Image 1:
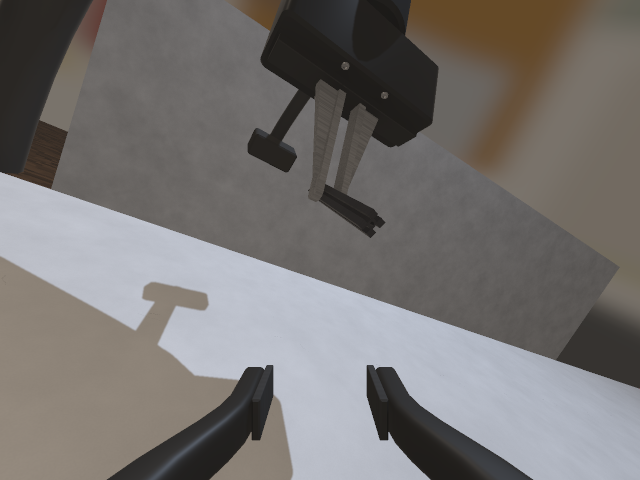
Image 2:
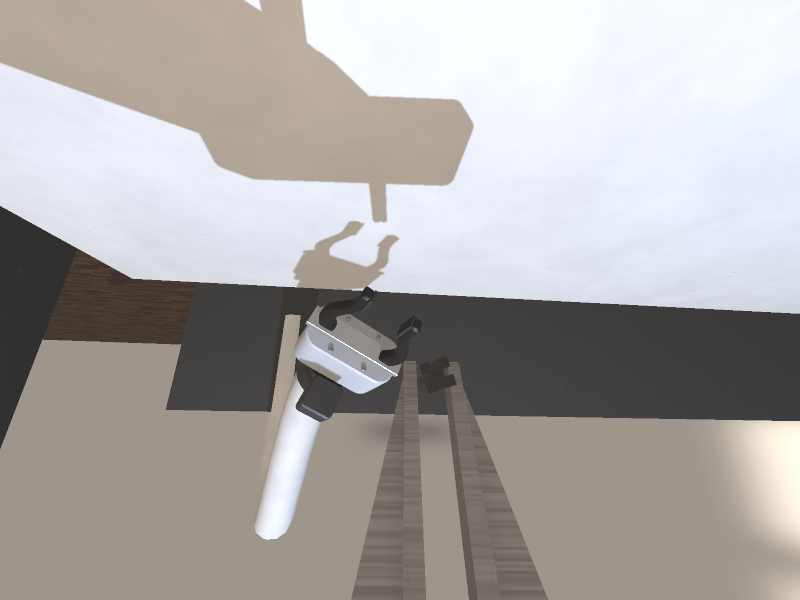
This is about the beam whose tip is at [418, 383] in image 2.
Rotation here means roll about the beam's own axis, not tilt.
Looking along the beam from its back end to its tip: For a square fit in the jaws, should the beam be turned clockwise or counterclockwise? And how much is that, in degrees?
Clockwise, 19 deg
